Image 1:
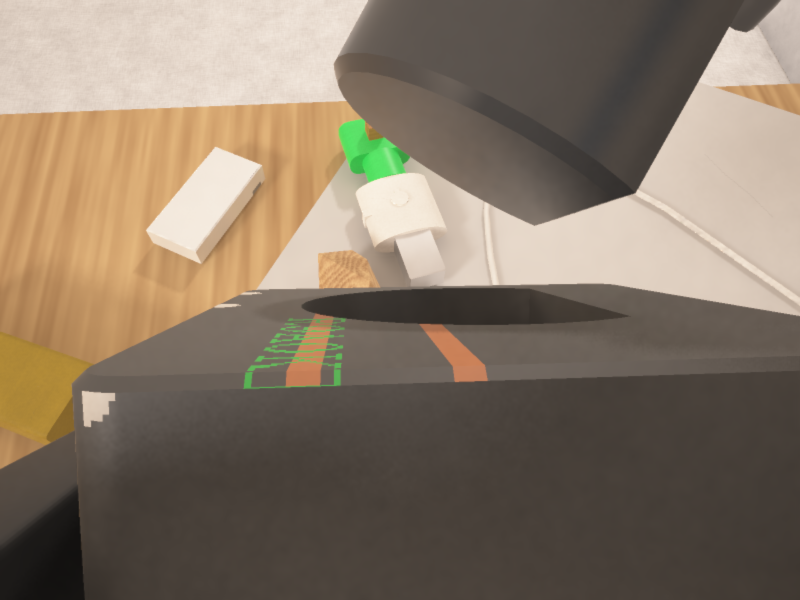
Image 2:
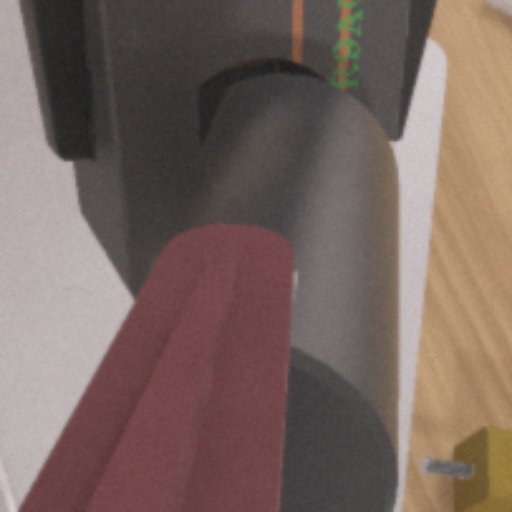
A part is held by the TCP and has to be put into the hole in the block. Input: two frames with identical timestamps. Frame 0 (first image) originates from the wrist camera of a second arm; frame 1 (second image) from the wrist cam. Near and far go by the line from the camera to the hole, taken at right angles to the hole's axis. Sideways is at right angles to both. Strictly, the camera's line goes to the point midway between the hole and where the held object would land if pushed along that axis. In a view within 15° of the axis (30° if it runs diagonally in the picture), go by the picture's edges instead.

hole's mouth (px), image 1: [474, 301]
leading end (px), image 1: [486, 171]
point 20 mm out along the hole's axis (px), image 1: [474, 126]
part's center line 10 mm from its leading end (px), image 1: [530, 91]
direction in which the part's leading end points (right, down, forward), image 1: [-0.48, 0.87, 0.03]
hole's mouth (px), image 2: [258, 168]
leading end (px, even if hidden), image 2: [285, 187]
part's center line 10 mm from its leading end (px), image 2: [280, 213]
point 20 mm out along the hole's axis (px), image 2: [302, 211]
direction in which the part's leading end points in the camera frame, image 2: [0.11, -0.65, 0.75]
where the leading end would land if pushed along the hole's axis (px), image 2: [253, 157]
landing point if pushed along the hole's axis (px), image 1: [486, 303]
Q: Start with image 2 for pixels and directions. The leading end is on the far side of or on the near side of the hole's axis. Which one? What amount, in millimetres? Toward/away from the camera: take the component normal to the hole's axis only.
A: 2 mm to the near side
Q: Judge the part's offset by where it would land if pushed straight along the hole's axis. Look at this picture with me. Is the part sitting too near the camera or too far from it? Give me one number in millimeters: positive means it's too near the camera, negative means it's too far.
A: +2 mm
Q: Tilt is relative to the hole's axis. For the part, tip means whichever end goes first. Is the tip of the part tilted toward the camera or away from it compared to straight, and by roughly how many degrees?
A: Away from the camera, 21°
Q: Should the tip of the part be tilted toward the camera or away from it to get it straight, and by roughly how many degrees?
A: Toward the camera, 21°
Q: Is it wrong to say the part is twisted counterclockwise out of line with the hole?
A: Yes
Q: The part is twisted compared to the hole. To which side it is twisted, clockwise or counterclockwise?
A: Clockwise
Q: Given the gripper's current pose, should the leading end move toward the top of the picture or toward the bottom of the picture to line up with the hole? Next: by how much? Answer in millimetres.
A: 1 mm down
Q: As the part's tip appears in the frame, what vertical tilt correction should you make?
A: Tip tilted down
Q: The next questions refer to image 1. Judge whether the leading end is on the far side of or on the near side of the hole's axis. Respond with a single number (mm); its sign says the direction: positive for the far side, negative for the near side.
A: -2
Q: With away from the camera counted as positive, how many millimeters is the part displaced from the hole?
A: -2 mm
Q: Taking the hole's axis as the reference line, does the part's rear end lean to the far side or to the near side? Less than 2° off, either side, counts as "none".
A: far side
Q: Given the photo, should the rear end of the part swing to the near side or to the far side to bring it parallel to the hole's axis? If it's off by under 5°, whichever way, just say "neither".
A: near side
